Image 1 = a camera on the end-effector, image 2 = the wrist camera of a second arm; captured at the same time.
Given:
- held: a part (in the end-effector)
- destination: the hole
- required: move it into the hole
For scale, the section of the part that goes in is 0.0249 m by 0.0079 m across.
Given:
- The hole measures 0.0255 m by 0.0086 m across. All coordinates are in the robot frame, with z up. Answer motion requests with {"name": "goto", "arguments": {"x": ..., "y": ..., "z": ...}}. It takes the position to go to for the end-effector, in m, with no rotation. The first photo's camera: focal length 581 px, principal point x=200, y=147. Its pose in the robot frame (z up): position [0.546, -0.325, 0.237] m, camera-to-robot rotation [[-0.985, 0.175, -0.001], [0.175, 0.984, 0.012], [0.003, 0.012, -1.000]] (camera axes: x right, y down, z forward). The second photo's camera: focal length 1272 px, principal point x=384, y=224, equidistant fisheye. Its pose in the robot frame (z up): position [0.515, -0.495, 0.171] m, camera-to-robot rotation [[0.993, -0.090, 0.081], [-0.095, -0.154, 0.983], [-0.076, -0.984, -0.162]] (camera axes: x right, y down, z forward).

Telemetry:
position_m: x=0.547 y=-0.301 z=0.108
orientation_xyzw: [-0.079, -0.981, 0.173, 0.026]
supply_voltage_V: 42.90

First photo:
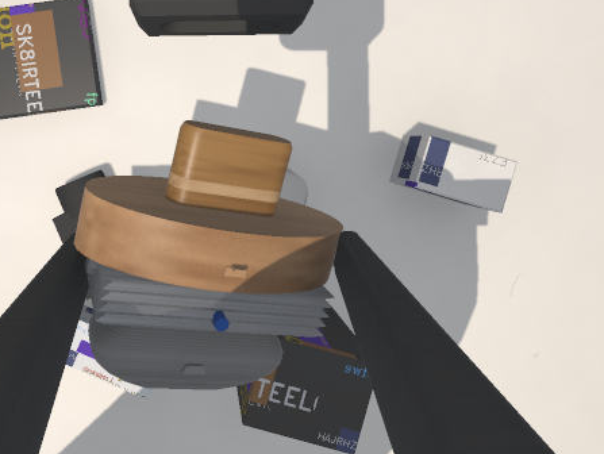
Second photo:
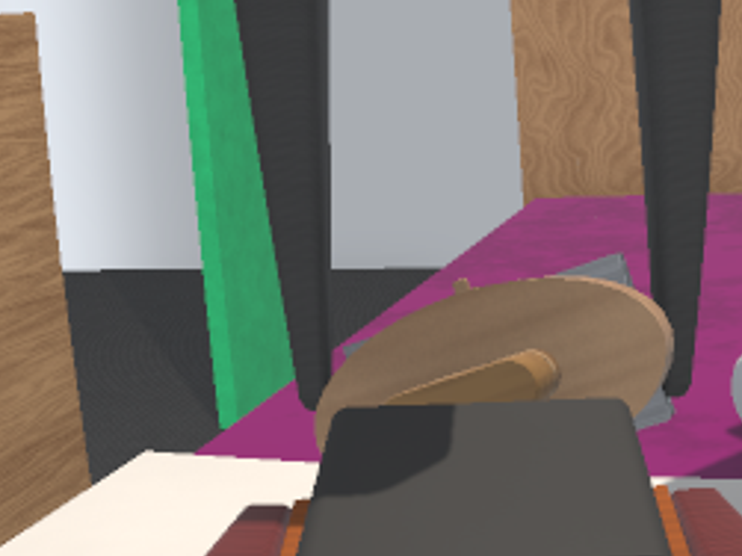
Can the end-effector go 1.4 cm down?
{"name": "goto", "arguments": {"x": 0.547, "y": -0.301, "z": 0.094}}
